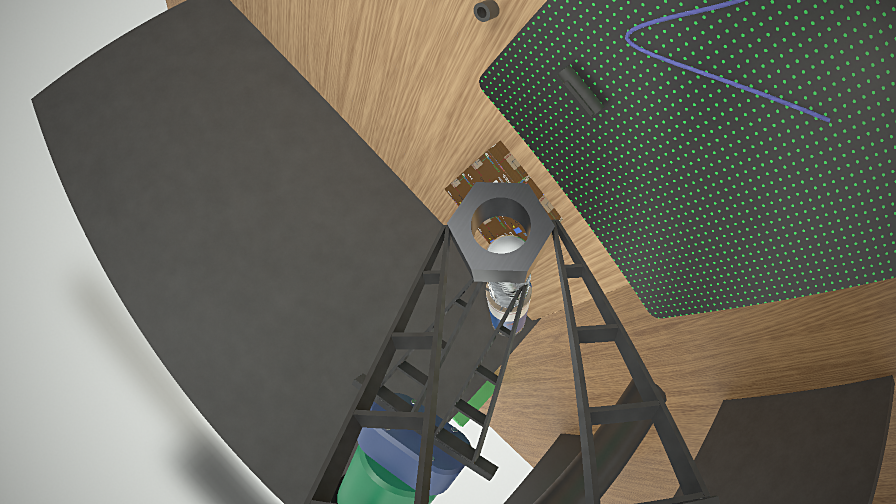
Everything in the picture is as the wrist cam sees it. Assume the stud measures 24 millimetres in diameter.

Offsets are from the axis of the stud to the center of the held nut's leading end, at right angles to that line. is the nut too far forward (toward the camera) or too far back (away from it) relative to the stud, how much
too far back, 4.2 mm
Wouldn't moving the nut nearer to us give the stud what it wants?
Yes
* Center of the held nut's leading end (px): [500, 241]
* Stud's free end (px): [509, 257]
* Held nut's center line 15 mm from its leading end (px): [500, 229]
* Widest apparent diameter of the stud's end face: 46 px
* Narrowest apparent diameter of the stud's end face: 43 px
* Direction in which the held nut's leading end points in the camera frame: [0.12, 0.31, 0.95]
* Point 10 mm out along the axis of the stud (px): [509, 250]
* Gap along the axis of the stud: 0.0106 m
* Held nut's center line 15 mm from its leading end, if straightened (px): [500, 228]
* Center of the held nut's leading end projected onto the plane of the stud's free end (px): [501, 249]
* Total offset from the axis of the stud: 0.0056 m
